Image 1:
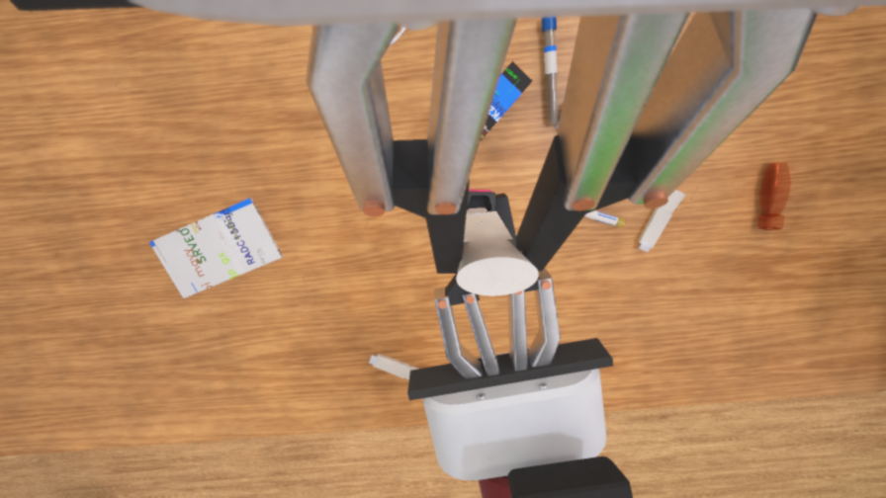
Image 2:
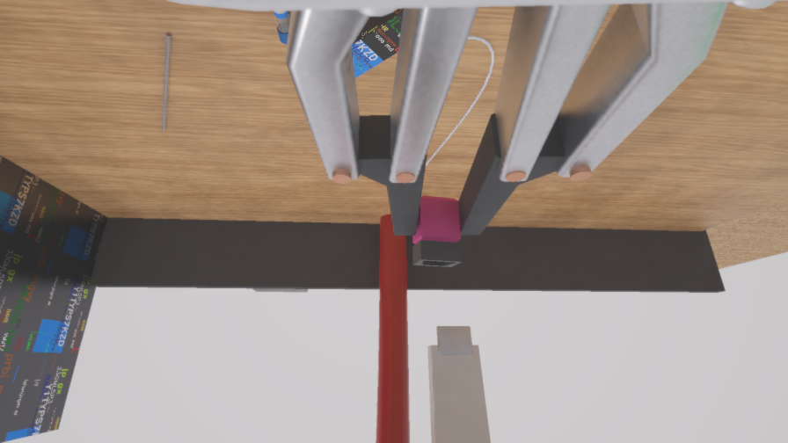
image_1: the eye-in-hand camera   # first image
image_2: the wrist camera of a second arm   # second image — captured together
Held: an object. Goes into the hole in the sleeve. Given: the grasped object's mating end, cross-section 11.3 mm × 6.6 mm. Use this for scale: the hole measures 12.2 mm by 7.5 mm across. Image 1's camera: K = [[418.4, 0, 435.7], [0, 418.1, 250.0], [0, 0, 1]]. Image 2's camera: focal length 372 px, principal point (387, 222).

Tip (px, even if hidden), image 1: (476, 215)
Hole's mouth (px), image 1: (479, 203)
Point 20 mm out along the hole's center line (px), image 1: (484, 207)
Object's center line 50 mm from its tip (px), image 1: (489, 254)
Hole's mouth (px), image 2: (436, 263)
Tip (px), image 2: (451, 327)
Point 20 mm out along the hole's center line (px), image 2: (438, 321)
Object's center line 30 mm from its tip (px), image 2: (459, 430)
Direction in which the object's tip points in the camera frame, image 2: [-0.01, -0.91, 0.41]
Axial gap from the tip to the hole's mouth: 2.19 cm
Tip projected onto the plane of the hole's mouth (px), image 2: (448, 262)
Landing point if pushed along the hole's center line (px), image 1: (472, 209)
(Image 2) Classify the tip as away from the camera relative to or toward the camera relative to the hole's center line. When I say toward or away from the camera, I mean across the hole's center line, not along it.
Toward
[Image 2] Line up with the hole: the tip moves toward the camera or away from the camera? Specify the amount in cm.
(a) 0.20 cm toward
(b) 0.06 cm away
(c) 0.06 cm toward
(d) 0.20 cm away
d
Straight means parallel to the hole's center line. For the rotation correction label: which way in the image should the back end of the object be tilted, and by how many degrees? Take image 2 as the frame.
Left, 3°
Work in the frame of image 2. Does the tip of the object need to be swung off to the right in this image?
Yes.
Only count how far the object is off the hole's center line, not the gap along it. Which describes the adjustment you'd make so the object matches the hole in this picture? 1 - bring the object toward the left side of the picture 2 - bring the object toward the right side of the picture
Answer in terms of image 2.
1
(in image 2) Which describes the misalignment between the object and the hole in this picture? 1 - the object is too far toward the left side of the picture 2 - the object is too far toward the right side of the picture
2
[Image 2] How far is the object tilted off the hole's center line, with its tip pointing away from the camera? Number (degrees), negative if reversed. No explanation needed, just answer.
7
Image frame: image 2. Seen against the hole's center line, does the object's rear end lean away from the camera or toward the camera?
Toward
